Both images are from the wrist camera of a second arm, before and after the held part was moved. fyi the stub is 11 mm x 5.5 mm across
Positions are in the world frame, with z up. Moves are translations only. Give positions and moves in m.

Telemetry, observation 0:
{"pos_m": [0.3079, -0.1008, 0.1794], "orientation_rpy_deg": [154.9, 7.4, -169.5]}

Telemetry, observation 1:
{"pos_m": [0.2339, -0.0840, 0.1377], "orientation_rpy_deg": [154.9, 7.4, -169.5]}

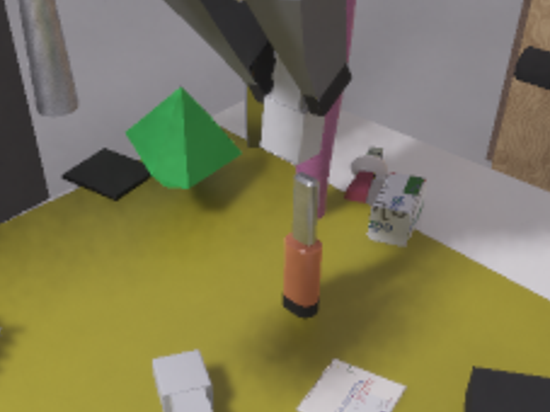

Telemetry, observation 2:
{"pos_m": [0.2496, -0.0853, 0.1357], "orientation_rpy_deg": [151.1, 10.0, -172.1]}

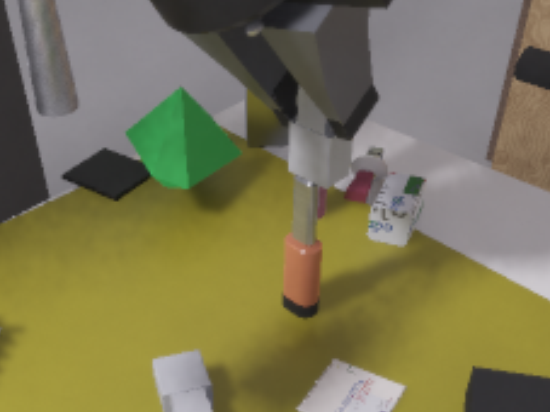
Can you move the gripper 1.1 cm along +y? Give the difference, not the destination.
[0.0000, 0.0110, 0.0000]

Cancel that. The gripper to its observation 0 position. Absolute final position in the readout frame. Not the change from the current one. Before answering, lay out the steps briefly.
Now at [0.2496, -0.0853, 0.1357]
Move by [0.0583, -0.0155, 0.0437]
x: 0.2496 + 0.0583 = 0.3079
y: -0.0853 - 0.0155 = -0.1008
z: 0.1357 + 0.0437 = 0.1794
=> [0.3079, -0.1008, 0.1794]

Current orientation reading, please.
[151.1, 10.0, -172.1]
